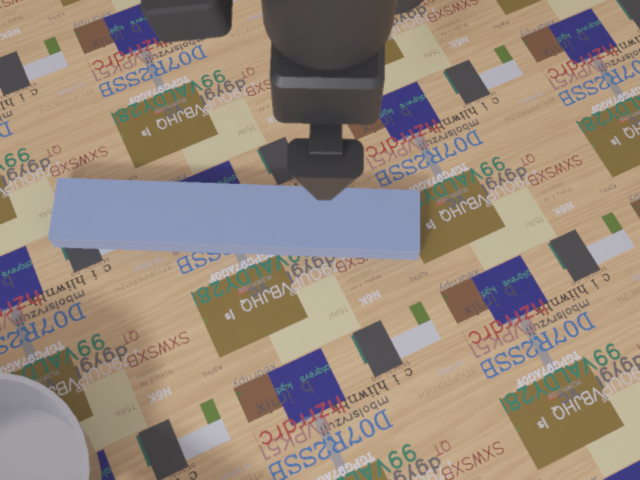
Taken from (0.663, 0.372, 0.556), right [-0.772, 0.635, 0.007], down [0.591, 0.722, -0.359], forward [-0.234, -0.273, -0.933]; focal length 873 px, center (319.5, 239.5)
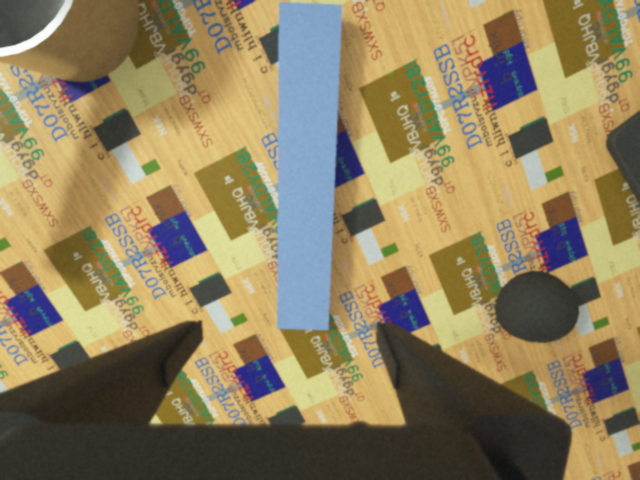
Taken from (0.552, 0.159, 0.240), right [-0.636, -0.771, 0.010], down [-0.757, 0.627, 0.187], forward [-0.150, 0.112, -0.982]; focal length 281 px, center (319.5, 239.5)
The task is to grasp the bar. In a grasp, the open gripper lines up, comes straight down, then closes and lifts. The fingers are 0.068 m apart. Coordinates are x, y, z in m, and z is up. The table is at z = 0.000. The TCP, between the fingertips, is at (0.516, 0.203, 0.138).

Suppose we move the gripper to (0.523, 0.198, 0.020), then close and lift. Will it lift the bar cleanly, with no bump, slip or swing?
No
